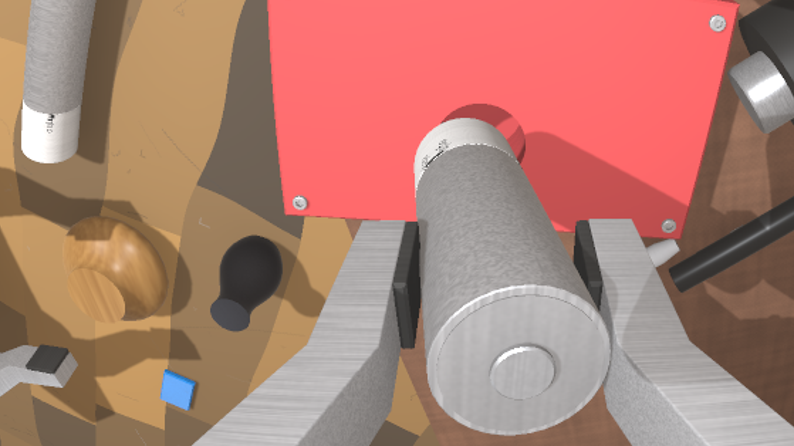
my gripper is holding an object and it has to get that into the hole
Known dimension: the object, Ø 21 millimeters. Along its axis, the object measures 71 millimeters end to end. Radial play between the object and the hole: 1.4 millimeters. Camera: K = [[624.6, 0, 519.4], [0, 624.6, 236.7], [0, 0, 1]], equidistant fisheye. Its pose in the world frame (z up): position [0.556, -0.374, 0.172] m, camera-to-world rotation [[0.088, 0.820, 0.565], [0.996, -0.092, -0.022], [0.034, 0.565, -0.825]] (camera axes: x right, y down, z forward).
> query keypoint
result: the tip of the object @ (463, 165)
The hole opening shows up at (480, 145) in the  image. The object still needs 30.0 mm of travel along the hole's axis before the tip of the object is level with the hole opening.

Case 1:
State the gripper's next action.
Swing the object's tail end 7.0° left and 9.7° farther from the camera, pivoting on its tip. Move the object 3.4 mm right and 9.7 mm farther from the camera. Then guide it straight in.

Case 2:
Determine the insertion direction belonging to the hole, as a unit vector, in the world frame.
[0.00, 0.00, -1.00]

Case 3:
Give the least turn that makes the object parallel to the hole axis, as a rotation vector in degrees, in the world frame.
[9, 8, 0]

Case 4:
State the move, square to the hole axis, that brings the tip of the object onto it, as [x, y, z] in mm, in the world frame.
[10.2, 1.6, 0.0]

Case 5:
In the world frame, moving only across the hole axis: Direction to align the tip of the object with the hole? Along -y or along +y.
+y

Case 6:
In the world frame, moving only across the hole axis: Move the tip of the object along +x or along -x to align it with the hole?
+x
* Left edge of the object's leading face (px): (414, 164)
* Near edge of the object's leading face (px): (466, 117)
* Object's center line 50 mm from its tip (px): (496, 281)
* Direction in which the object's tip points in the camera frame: [-0.17, -0.42, 0.89]
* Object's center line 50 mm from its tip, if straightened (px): (450, 328)
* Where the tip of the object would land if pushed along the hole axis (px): (469, 110)
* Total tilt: 11.9°
